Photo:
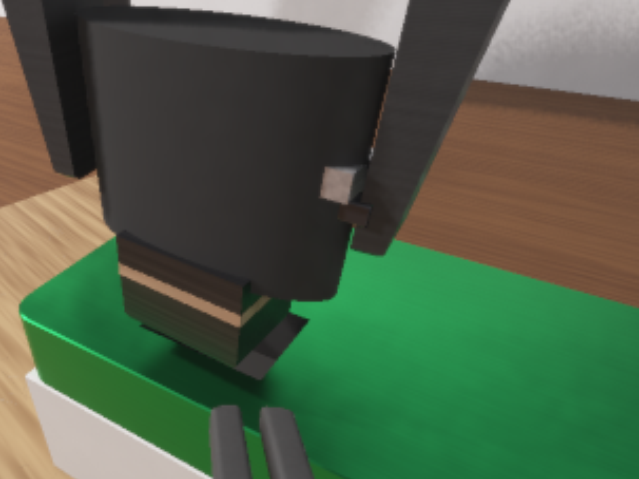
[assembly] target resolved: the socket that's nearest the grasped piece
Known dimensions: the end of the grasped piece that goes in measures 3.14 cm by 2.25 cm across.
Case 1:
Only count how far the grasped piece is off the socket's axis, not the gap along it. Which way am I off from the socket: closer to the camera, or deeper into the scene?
Closer to the camera.
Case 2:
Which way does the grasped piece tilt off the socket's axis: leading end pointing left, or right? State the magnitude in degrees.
0°
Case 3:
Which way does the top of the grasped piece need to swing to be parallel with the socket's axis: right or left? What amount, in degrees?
0°
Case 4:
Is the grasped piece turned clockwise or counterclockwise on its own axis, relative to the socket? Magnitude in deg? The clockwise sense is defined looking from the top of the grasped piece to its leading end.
clockwise, 3°
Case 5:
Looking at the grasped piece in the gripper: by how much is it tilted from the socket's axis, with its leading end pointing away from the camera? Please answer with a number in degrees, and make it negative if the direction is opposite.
0
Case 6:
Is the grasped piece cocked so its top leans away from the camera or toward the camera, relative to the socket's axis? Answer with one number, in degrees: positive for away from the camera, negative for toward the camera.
0
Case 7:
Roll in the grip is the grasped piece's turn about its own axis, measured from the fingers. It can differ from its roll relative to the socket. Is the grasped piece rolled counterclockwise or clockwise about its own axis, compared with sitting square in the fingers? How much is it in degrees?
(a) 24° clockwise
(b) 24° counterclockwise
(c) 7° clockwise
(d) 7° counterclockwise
c
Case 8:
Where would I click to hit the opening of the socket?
[224, 323]
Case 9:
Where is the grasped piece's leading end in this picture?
[206, 317]
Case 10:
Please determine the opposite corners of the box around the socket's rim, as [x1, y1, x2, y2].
[139, 277, 310, 380]
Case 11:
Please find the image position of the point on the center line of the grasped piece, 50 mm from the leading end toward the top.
[211, 79]
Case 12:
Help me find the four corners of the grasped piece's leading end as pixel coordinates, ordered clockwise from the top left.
[129, 316], [183, 275], [284, 317], [234, 368]
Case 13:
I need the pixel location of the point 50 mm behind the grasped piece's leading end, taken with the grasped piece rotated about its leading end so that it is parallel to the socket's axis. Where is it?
[211, 79]
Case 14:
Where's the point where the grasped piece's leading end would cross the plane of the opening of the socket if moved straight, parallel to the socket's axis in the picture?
[205, 345]
